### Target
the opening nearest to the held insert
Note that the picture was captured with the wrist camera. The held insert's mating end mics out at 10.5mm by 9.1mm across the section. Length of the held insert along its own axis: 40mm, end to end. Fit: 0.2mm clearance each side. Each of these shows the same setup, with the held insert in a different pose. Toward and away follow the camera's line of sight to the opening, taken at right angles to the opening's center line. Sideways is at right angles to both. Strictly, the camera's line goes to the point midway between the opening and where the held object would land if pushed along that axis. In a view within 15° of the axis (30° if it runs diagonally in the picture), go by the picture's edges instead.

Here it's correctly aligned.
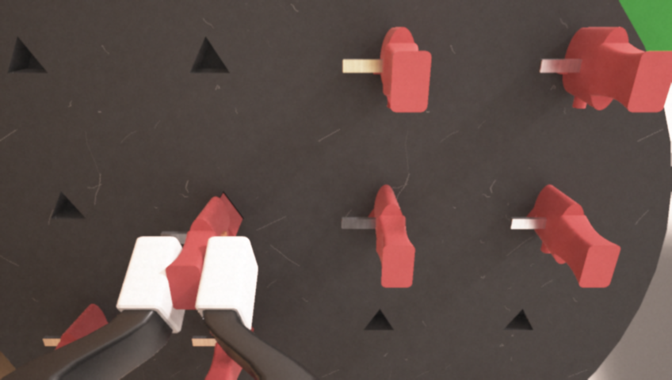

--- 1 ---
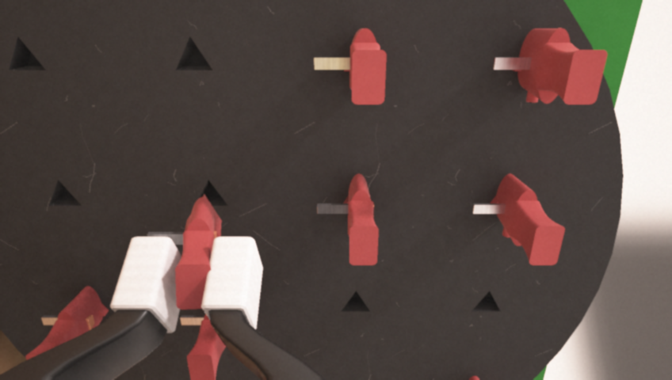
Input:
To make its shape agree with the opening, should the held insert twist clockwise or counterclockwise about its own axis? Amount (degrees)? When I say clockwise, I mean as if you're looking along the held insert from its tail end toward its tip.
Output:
7° counterclockwise
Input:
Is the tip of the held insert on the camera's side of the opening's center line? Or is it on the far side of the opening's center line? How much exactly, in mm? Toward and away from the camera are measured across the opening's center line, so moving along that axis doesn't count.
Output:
2 mm to the camera's side
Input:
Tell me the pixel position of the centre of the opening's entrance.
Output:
(210, 197)
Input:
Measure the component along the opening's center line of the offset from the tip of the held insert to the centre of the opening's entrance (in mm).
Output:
12

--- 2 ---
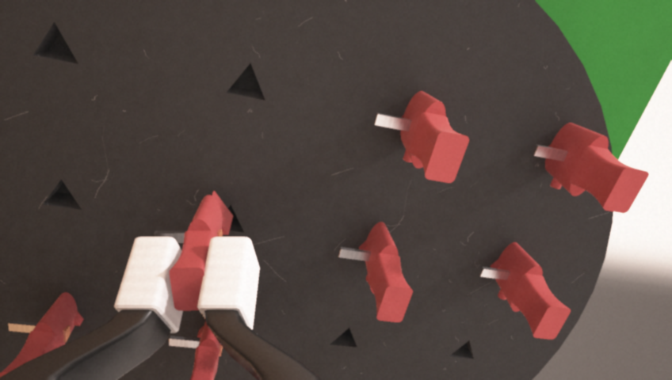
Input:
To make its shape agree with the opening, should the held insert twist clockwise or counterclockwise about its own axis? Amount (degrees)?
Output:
10° clockwise
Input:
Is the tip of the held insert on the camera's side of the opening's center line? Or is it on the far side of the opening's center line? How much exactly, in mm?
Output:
6 mm to the camera's side
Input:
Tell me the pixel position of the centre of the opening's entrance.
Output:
(228, 221)
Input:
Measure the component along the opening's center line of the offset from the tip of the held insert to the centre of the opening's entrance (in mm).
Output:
3

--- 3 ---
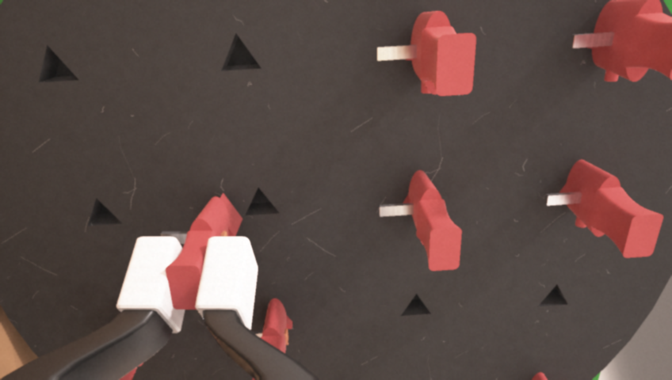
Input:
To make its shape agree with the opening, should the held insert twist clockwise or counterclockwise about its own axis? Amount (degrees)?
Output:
3° counterclockwise
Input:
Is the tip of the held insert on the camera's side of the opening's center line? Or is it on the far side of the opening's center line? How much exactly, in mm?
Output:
5 mm to the far side
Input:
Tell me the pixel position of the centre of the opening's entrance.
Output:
(261, 205)
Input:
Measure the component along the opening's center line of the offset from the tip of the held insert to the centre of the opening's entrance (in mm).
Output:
1

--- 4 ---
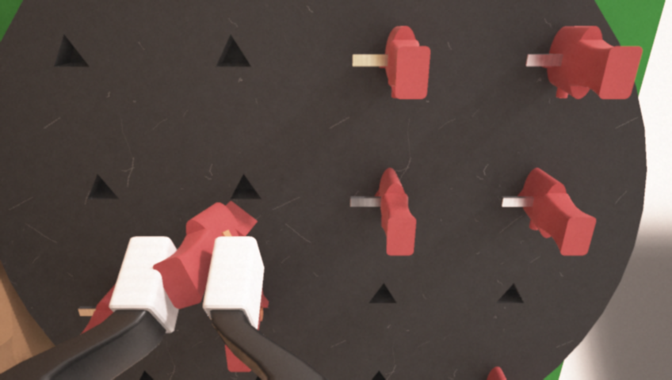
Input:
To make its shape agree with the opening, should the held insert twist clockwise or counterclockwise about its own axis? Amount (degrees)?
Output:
23° clockwise
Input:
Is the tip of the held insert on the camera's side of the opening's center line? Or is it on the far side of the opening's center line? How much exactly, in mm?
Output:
1 mm to the far side
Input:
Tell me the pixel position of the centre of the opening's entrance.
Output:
(245, 190)
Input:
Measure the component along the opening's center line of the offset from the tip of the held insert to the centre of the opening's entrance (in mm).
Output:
17

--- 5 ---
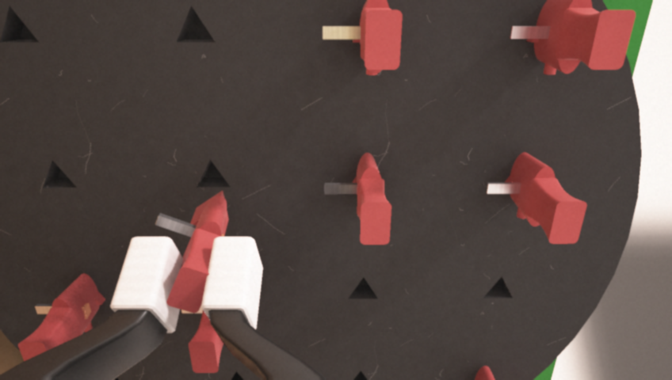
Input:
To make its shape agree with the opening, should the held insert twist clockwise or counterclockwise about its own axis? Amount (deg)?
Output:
27° counterclockwise
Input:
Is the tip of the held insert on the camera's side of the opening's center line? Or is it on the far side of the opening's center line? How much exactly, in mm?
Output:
3 mm to the far side
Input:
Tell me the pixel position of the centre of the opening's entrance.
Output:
(212, 178)
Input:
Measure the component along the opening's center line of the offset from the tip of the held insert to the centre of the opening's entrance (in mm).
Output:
9

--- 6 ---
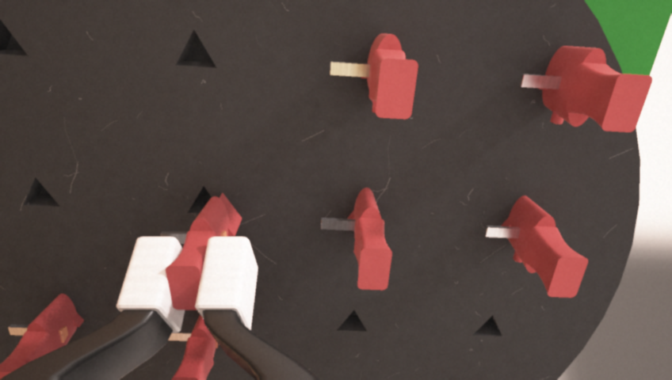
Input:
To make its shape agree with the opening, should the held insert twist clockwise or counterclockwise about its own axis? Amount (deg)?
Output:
4° clockwise
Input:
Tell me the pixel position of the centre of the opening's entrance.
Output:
(204, 204)
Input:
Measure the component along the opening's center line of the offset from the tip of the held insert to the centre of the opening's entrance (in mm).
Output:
0

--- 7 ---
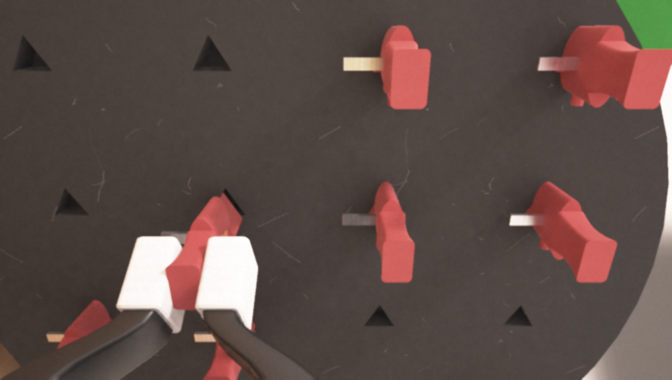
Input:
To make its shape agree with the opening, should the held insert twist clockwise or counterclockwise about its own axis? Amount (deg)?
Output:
0°
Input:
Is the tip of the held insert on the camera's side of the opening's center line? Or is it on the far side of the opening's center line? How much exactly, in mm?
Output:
0 mm
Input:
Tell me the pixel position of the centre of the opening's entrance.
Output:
(227, 206)
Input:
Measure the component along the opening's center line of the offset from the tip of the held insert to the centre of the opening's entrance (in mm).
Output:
2
